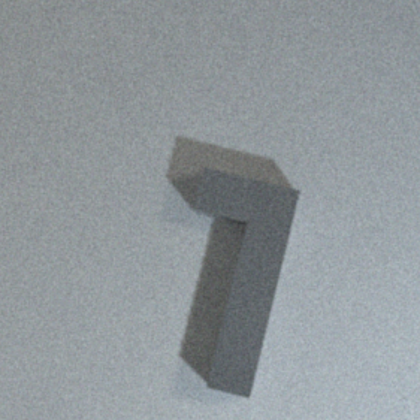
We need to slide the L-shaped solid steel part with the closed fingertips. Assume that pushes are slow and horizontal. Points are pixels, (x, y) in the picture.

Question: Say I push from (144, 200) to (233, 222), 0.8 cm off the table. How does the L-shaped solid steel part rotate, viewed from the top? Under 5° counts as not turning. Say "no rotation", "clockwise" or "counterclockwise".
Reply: clockwise
